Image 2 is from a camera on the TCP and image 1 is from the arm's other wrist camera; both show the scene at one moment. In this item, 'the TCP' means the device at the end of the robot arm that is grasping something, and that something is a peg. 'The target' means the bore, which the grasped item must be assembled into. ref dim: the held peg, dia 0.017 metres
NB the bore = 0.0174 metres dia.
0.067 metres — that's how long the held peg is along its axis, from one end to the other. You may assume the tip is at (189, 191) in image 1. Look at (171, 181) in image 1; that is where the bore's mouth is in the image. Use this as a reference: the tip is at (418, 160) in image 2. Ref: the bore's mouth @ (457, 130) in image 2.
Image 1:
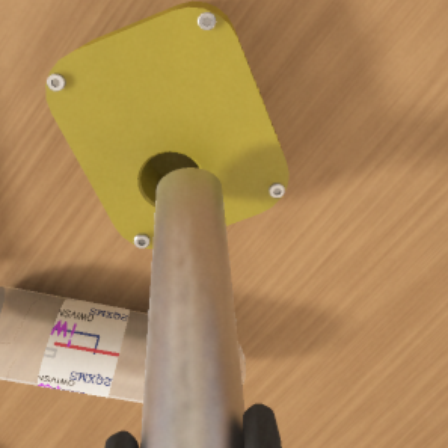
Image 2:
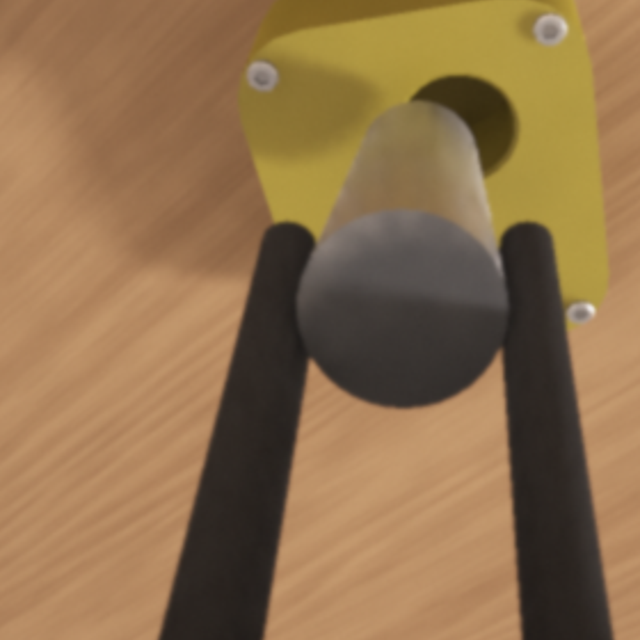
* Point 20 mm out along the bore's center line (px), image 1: (163, 223)
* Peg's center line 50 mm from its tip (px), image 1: (194, 423)
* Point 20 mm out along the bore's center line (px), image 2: (459, 200)
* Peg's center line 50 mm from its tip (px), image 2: (408, 254)
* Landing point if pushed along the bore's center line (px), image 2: (419, 133)
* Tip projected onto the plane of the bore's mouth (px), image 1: (191, 176)
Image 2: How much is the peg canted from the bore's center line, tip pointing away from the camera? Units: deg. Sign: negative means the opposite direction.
19
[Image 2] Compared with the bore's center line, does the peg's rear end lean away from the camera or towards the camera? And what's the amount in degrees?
Towards, 19°
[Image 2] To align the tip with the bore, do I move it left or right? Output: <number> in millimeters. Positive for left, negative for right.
-5.8
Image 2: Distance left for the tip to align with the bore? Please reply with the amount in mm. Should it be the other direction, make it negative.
-5.8
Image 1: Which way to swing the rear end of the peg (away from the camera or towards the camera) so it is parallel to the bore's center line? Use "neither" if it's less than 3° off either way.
Towards
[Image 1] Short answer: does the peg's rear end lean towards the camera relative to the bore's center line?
No
